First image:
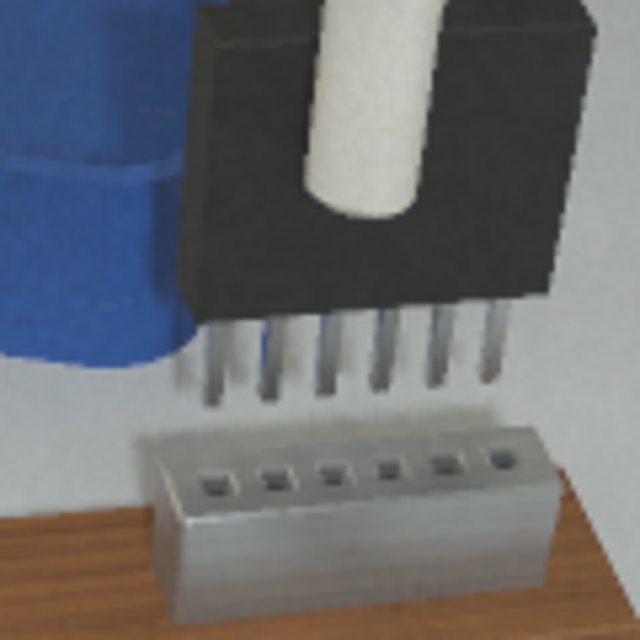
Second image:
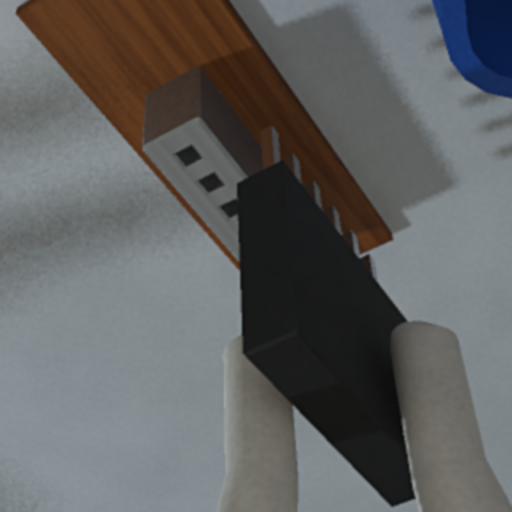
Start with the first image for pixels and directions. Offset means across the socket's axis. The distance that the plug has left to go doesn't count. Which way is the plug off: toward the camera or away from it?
Away from the camera, 11 mm.
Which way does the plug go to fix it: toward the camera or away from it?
Toward the camera, 11 mm.
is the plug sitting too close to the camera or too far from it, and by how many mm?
too far from the camera, 11 mm
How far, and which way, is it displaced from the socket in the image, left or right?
2 mm left
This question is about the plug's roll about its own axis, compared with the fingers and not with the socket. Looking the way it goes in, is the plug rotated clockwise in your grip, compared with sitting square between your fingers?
No
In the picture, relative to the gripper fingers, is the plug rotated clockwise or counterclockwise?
It's rotated counterclockwise.
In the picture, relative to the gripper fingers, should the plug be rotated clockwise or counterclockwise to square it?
It should be rotated clockwise.
